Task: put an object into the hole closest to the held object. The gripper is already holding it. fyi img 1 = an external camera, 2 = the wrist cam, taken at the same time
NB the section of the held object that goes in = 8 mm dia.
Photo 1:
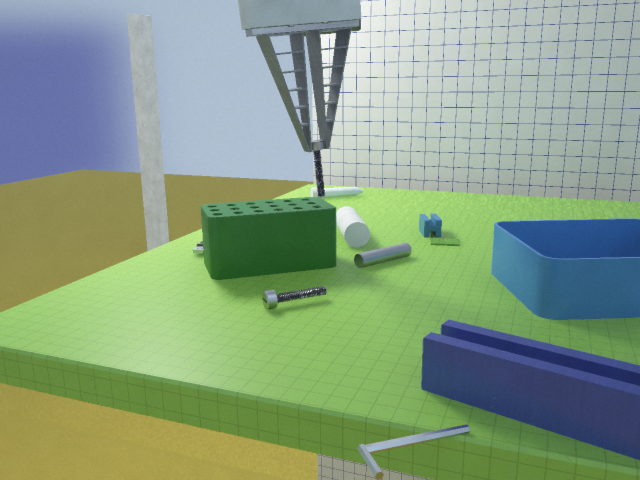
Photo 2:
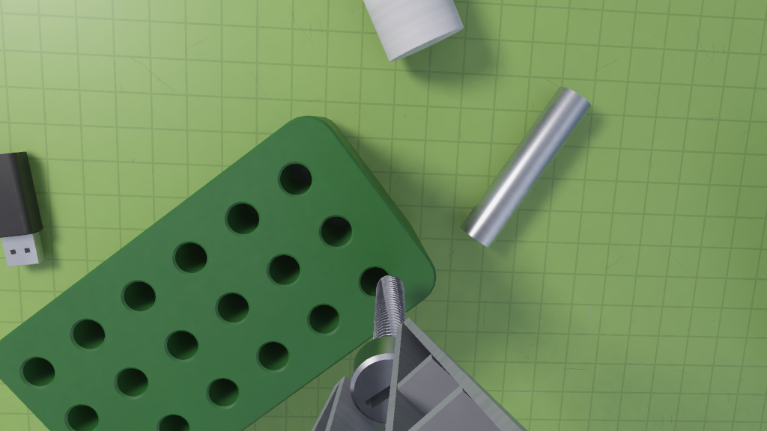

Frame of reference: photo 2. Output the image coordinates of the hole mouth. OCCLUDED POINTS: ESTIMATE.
(375, 282)
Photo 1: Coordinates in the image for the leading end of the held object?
(321, 196)
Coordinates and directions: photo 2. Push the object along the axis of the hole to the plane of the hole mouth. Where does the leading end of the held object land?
(387, 277)
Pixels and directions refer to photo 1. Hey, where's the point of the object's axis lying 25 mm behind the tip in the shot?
(318, 170)
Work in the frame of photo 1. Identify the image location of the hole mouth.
(317, 206)
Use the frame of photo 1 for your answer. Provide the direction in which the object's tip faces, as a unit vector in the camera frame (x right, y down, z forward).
[0.10, 0.95, 0.30]
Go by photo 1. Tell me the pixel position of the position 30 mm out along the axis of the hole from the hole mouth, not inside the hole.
(317, 176)
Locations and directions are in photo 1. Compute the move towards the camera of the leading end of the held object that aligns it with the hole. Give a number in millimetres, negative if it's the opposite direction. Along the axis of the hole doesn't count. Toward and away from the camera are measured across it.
0.4
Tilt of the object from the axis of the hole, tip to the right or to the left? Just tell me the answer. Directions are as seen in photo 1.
right
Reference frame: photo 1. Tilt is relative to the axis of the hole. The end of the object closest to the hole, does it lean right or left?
It leans right.
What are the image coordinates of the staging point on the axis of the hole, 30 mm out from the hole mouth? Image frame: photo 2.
(380, 316)
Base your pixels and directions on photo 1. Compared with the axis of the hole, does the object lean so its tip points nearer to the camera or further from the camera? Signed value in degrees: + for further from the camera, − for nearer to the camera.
3
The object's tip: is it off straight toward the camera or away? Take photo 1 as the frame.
Away, by 3°.
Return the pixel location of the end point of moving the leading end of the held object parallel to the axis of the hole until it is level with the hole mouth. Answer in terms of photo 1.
(321, 206)
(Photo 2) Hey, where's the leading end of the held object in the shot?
(390, 287)
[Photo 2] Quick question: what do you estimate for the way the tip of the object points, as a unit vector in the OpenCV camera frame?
[0.01, -0.25, 0.97]
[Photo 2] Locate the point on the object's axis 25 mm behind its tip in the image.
(390, 325)
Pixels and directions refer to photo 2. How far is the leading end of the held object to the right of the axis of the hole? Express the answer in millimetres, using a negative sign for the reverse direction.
4.0
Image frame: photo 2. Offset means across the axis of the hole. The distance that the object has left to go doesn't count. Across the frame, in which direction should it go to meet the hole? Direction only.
left
